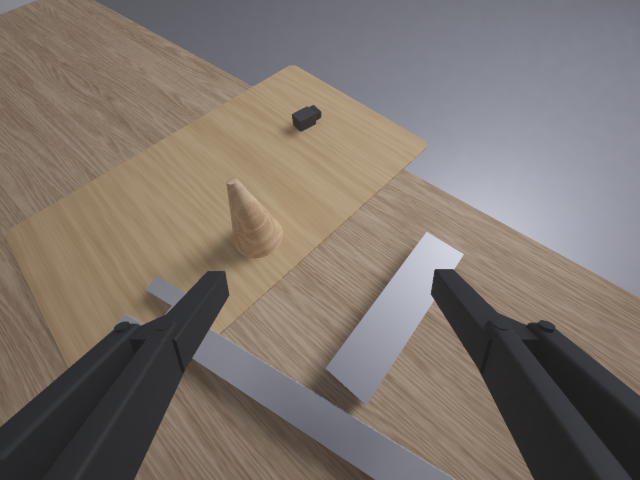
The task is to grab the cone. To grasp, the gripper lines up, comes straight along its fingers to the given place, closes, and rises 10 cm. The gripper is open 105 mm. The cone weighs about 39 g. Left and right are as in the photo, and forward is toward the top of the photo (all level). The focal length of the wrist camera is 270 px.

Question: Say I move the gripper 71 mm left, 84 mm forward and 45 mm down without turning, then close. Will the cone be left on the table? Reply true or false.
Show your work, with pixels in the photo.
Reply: Open fingertips: (176, 203) and (304, 201)
Their height above the table: 61 mm
Way in: clear.
The fingers overlap it by 11 mm from their tips.
Width at the pads: 18 mm
Once gripped, the pads press on it about 20° from head-on.
Weight: about 39 g
Center of mass: (252, 223)
The pads can hold that.
Answer: false

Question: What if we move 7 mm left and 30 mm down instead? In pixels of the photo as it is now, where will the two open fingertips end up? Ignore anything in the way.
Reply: (232, 299) and (403, 298)

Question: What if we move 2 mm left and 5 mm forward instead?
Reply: (224, 275) and (426, 273)
